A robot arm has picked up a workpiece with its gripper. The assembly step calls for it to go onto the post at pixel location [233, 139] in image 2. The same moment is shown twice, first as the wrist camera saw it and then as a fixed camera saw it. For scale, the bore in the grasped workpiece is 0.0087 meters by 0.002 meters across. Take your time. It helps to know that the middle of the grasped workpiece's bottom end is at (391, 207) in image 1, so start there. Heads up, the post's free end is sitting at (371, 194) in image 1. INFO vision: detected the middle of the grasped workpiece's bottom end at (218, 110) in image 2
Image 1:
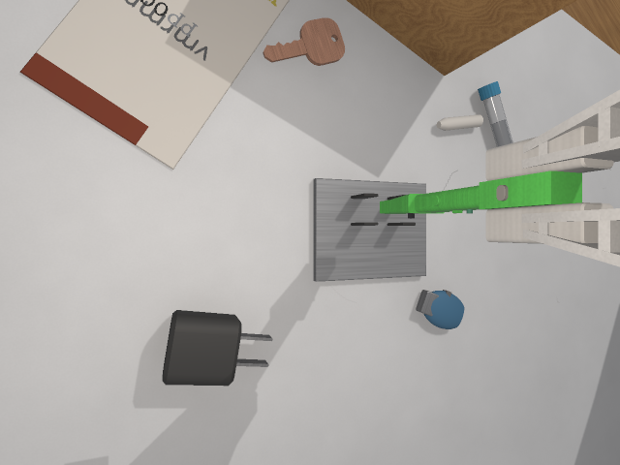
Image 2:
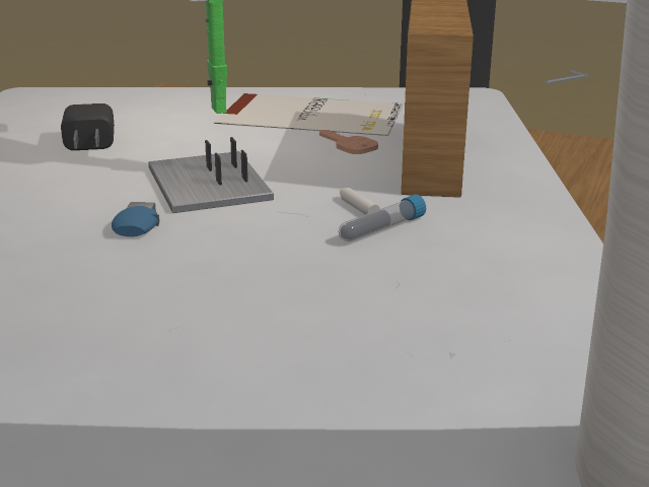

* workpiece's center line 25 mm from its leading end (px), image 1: (423, 204)
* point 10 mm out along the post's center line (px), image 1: (381, 193)
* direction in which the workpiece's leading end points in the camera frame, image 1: [-0.35, 0.00, 0.94]
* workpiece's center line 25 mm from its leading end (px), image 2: (217, 67)
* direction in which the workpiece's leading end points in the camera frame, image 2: [-0.01, 0.90, 0.43]
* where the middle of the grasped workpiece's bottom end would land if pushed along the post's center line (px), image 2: (220, 140)
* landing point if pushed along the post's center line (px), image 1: (372, 209)

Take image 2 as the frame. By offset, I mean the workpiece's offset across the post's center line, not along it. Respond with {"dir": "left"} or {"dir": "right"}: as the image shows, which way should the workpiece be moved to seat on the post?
{"dir": "right"}

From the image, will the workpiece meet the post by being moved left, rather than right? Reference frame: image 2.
No

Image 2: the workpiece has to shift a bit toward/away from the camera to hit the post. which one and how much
away, 2.2 mm

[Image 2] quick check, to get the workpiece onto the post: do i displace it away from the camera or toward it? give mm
away from the camera, 2.2 mm

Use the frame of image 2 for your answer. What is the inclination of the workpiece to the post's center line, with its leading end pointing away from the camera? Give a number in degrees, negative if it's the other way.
0
